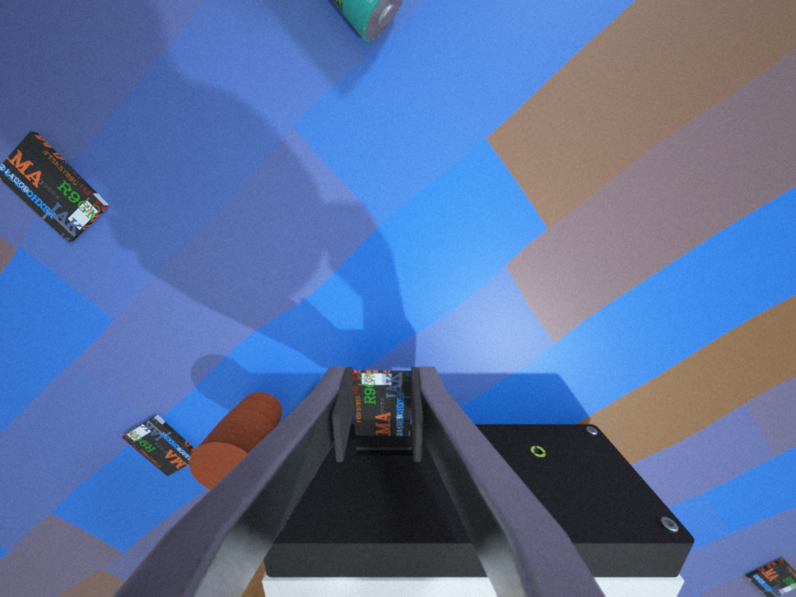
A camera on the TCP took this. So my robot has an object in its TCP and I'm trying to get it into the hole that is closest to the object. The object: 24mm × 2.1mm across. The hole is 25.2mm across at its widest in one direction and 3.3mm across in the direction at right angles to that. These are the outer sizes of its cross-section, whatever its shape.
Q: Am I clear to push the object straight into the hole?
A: Yes. It's lined up and straight, so push it straight in.

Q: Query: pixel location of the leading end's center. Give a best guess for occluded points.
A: (382, 434)

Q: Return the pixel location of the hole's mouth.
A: (383, 451)

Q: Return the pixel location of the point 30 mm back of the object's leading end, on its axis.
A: (382, 375)

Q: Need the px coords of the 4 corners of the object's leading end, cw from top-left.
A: (355, 432), (409, 432), (409, 436), (355, 435)

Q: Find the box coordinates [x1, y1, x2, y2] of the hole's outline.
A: [355, 448, 411, 454]

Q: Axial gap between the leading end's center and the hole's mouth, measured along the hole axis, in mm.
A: 9.4 mm

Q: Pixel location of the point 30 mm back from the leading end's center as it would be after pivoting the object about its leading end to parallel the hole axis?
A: (381, 375)

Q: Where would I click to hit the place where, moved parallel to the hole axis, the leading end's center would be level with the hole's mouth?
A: (382, 450)
